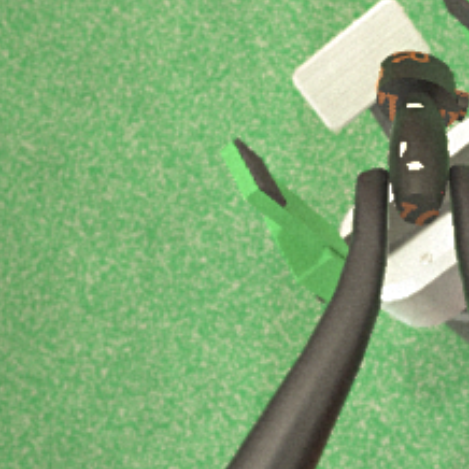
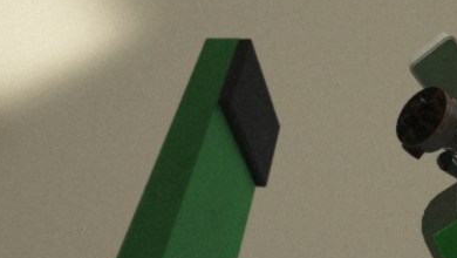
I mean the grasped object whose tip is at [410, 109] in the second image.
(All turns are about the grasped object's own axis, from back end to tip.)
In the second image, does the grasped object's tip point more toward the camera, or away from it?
toward
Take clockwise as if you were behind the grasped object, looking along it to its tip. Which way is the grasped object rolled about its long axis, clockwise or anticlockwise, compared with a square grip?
clockwise
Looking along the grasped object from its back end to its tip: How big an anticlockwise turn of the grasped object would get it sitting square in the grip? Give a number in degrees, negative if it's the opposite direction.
20
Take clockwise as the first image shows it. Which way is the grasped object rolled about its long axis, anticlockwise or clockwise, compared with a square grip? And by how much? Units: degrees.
clockwise, 20°
